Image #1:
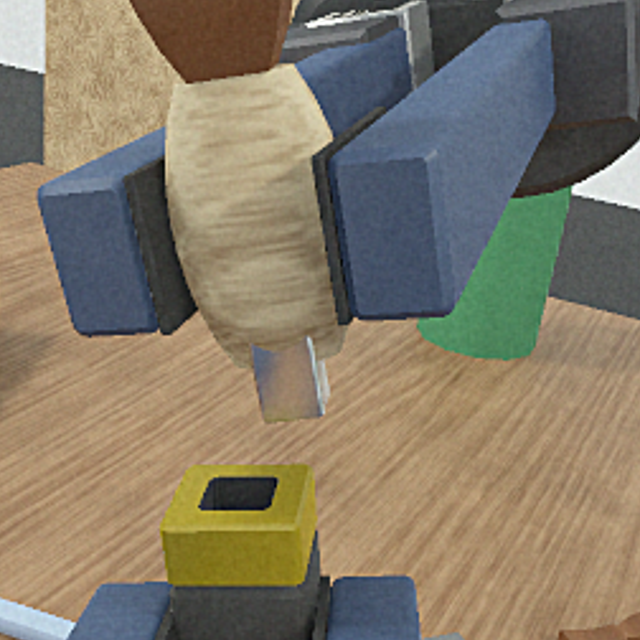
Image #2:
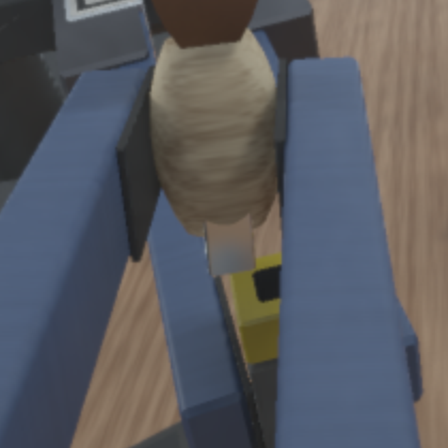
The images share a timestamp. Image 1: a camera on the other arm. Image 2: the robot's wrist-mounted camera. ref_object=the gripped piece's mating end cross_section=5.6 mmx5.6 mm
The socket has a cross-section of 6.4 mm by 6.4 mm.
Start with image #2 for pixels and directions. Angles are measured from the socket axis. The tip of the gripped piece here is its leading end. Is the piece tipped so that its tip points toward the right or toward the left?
Its tip points toward the left.
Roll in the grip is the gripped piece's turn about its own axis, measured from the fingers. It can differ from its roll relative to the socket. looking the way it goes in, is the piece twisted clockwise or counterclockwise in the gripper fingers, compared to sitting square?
counterclockwise
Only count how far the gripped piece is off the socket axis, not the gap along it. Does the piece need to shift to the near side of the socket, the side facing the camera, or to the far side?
far
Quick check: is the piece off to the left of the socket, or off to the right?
It's off to the left.
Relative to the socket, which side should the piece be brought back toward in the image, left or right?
Right
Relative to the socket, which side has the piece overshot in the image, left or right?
Left
